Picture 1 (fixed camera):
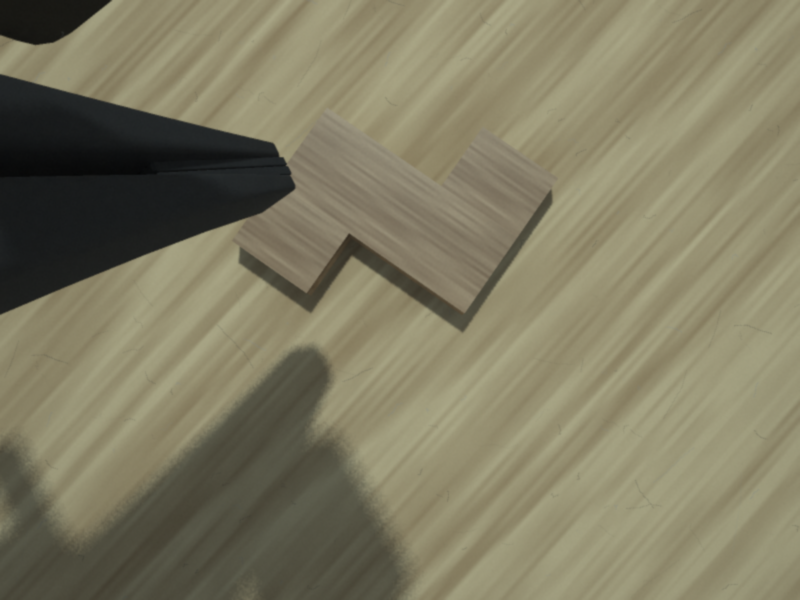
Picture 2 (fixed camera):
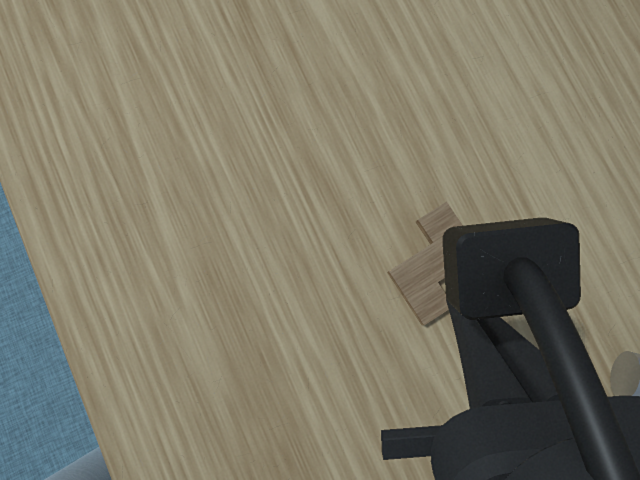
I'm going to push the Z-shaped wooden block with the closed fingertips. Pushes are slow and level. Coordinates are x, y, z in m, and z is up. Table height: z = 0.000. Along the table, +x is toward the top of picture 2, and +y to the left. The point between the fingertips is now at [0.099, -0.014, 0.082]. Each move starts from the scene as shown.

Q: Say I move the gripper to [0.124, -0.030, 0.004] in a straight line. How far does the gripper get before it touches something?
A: About 0.073 m

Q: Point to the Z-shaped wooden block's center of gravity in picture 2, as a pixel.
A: [434, 263]

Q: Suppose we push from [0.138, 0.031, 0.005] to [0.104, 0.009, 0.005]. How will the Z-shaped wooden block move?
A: It slides, and turns counterclockwise by about 30° (seen from above).

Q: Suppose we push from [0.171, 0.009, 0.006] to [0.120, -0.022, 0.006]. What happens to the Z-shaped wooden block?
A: It slides along with almost no turn.
